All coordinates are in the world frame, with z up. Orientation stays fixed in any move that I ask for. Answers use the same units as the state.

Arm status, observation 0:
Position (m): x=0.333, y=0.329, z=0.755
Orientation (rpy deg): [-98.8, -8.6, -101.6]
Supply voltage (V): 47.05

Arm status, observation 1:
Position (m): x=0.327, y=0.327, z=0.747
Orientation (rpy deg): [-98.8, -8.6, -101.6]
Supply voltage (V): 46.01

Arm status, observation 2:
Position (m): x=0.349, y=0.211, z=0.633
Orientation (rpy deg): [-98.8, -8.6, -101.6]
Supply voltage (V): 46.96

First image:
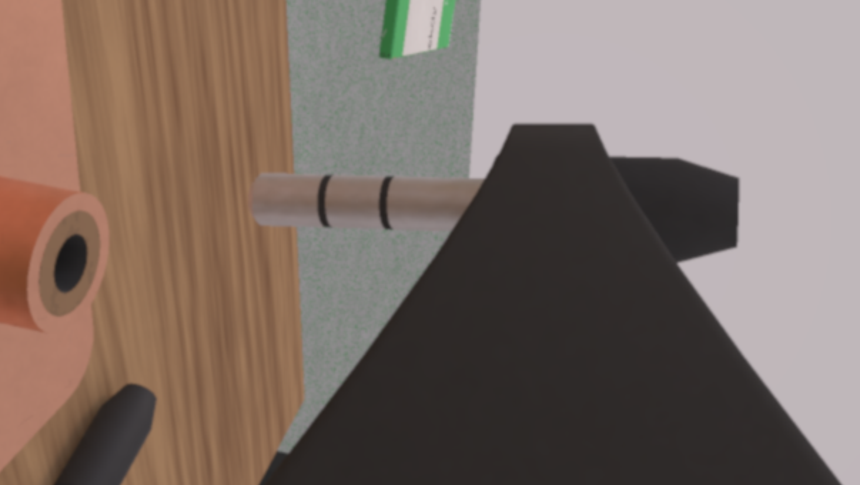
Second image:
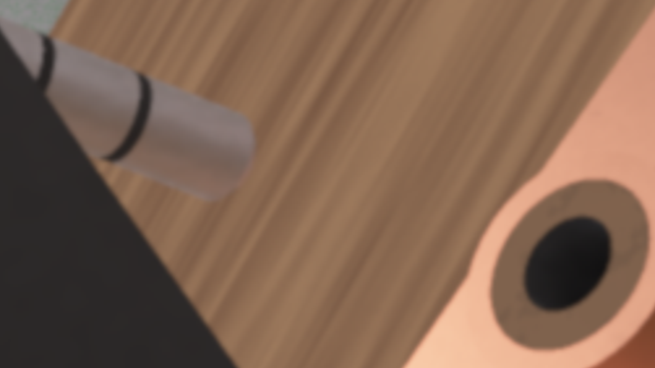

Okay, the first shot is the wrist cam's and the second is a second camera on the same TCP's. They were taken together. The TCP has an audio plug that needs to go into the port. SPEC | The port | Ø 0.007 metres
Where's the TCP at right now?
x=0.349, y=0.211, z=0.633

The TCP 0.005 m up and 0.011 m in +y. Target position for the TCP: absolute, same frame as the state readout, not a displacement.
x=0.349, y=0.222, z=0.638

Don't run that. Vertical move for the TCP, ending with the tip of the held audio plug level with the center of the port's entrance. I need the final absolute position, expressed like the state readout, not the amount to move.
x=0.349, y=0.211, z=0.615
